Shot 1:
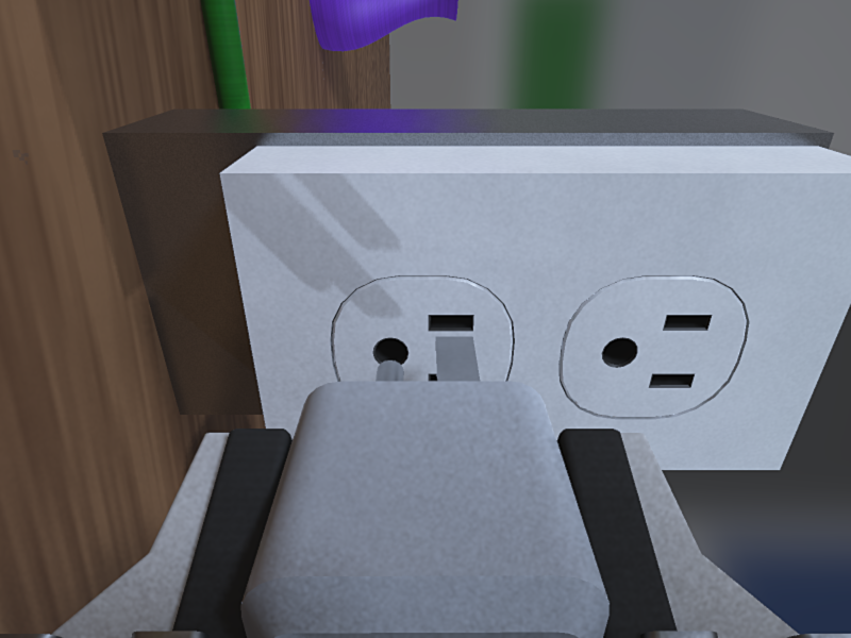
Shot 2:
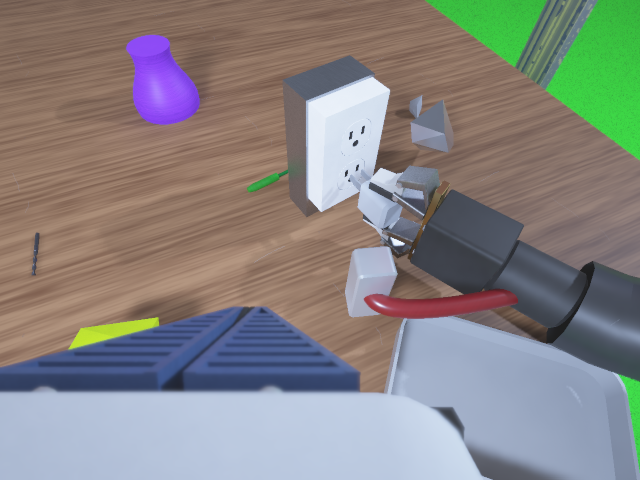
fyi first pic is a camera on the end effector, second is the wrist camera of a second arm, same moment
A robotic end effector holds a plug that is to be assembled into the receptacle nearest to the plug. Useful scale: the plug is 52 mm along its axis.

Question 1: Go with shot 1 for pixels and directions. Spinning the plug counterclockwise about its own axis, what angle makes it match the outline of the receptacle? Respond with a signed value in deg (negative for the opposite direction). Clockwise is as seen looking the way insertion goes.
0
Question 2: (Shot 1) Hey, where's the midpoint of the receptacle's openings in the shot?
(422, 352)
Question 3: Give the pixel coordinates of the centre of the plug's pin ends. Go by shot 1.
(423, 370)
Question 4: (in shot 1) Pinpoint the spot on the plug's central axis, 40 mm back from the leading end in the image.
(424, 575)
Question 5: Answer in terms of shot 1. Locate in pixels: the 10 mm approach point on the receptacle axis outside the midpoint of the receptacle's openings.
(422, 384)
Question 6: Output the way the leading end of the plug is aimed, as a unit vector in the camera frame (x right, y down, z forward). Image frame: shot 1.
[0.00, -0.48, 0.88]
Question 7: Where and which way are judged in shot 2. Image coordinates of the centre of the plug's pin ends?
(355, 178)
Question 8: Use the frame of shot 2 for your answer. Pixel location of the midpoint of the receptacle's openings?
(351, 174)
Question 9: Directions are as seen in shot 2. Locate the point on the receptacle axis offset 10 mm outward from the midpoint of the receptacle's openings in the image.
(358, 181)
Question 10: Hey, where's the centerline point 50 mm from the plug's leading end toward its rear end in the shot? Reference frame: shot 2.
(391, 213)
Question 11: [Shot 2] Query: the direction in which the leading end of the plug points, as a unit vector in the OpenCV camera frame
[-0.58, -0.67, 0.46]
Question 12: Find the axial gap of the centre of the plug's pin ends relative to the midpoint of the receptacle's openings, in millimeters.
5.6 mm
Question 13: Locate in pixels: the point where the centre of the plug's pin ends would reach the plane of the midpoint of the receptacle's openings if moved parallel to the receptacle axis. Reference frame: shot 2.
(351, 174)
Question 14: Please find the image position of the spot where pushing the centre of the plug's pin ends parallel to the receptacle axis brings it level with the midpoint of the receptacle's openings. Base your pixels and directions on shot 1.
(424, 352)
